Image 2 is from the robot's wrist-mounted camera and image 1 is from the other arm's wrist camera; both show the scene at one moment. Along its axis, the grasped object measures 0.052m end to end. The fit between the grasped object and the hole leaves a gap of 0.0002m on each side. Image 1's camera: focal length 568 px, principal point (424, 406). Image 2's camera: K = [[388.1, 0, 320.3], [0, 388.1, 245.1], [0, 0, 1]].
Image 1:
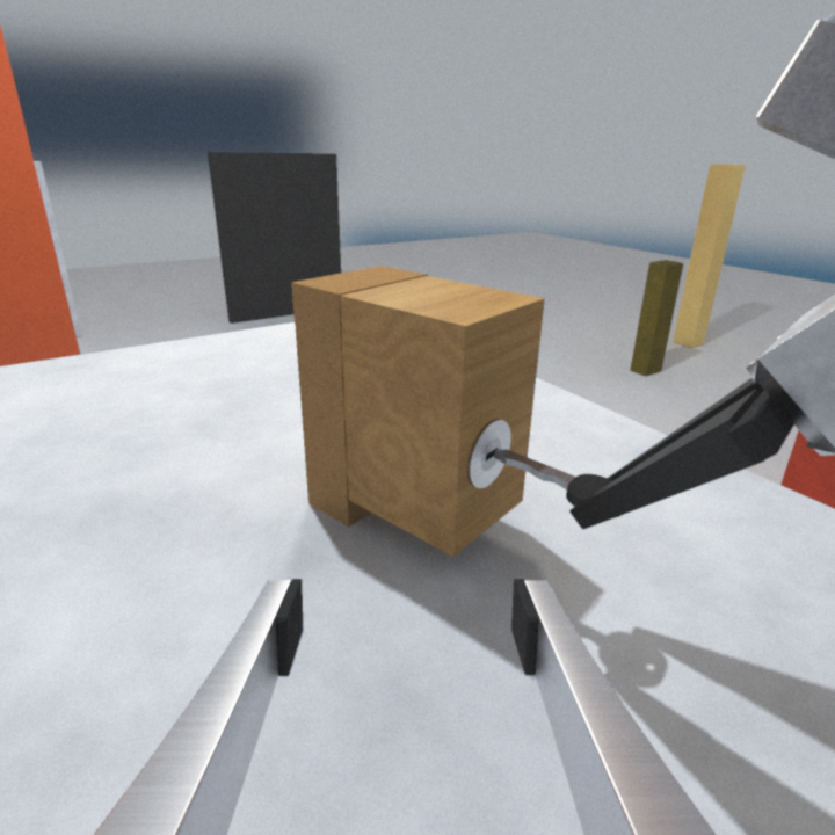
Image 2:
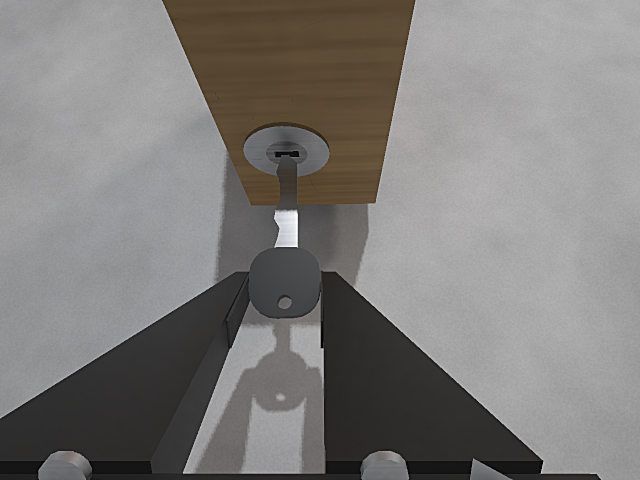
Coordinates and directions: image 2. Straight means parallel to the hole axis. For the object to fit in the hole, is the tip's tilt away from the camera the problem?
No
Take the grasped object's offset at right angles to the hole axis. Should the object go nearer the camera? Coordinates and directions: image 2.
No
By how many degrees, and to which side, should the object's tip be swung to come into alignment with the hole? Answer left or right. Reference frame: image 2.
2 degrees, right
